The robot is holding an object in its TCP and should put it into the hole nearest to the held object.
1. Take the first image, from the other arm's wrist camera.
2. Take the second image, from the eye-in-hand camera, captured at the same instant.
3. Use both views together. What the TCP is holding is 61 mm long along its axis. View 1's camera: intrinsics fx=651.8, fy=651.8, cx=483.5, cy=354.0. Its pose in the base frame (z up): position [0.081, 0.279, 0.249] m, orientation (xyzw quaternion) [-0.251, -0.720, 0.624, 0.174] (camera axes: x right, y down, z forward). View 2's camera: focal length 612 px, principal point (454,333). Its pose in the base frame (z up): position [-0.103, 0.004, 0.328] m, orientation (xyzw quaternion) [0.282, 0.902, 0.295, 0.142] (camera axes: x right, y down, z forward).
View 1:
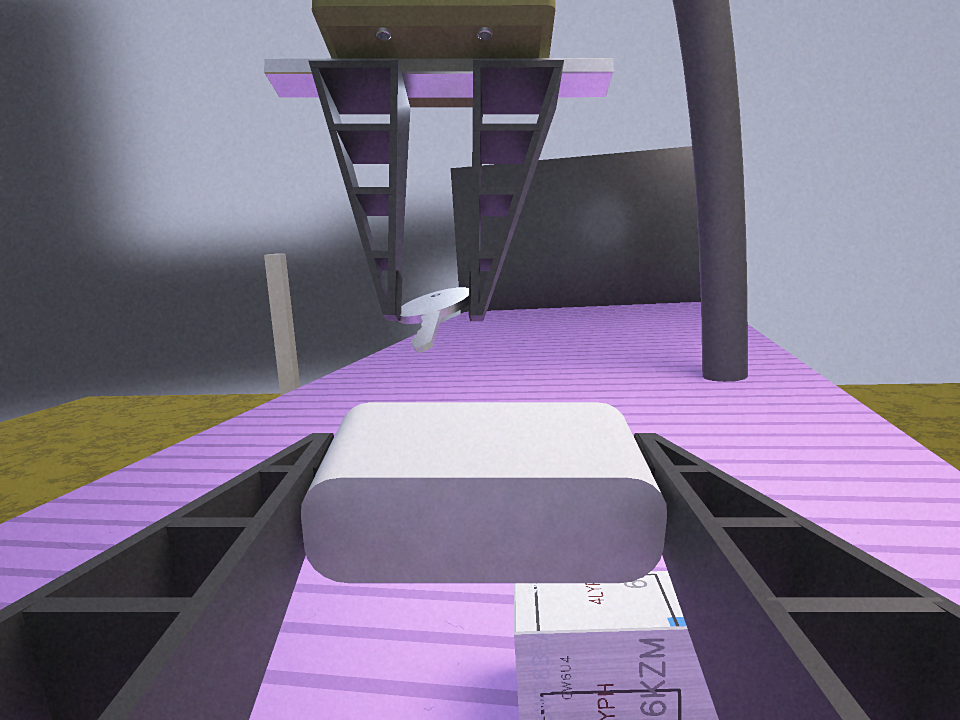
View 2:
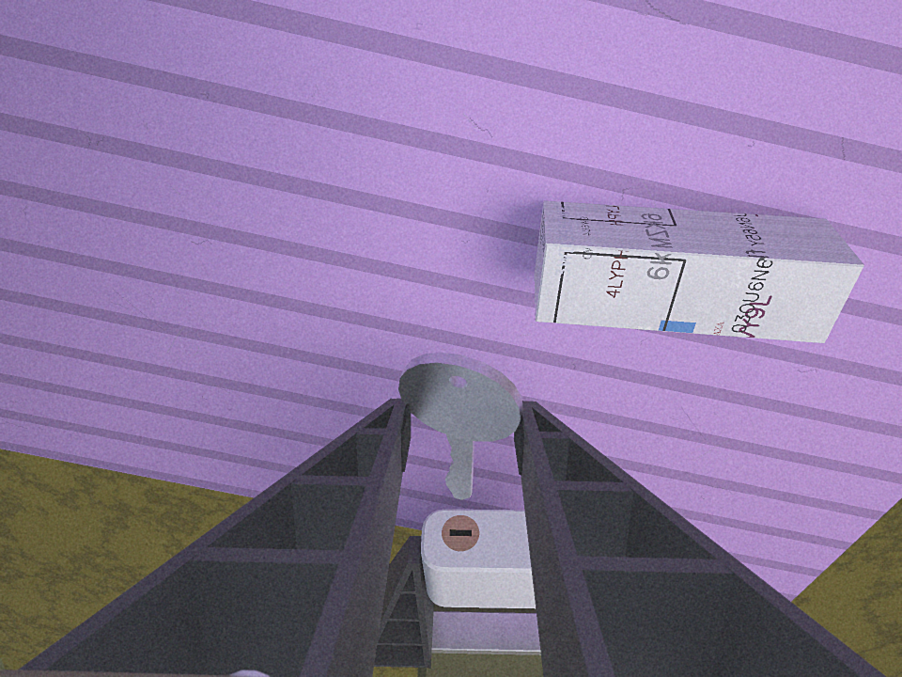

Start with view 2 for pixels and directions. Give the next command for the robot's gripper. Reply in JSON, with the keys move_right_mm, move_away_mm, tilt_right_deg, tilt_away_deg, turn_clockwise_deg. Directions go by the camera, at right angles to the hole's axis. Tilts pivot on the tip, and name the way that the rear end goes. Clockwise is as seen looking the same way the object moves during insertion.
{"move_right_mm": 0.1, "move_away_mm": 9.9, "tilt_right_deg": -1, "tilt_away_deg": 2, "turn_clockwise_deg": -15}

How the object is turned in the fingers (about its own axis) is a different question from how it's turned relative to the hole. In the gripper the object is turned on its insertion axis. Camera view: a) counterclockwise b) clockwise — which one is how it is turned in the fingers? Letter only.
b

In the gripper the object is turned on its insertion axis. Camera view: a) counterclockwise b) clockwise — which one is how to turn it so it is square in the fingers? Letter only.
a
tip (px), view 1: (419,349)
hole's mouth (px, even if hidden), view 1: (400,452)
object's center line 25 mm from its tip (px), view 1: (428,323)
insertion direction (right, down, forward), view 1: [0.00, 0.32, -0.95]
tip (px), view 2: (458,495)
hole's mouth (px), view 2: (460,532)
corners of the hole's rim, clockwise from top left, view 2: (449,529), (471,529), (471,536), (449,535)
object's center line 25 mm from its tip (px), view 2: (459,450)
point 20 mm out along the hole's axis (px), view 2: (459,505)
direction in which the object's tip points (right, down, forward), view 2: [0.00, 0.65, 0.76]
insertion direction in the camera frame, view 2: [0.02, 0.68, 0.74]
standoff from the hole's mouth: 45 mm
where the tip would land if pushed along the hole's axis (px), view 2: (461,561)
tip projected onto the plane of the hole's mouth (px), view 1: (400,412)

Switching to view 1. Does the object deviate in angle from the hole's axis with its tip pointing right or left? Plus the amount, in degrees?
1° left

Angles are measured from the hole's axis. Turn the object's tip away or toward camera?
toward

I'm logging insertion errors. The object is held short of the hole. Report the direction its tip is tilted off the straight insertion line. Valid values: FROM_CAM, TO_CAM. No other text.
FROM_CAM
